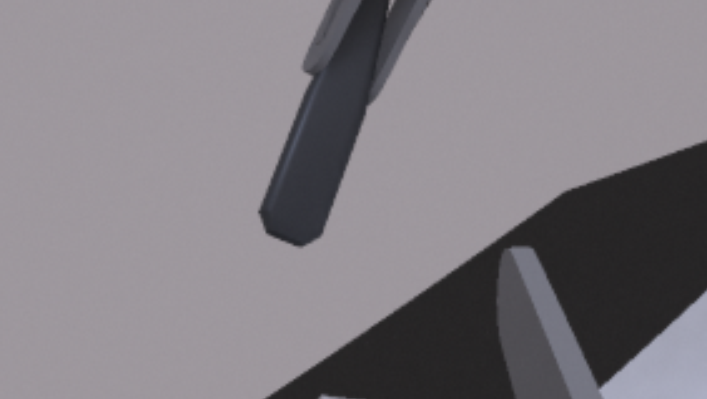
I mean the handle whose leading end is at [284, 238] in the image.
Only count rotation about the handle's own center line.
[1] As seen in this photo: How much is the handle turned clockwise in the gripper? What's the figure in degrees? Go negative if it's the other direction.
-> -17
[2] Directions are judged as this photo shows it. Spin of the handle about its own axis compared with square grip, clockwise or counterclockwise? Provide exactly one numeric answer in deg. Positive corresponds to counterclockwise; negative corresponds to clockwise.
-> 17
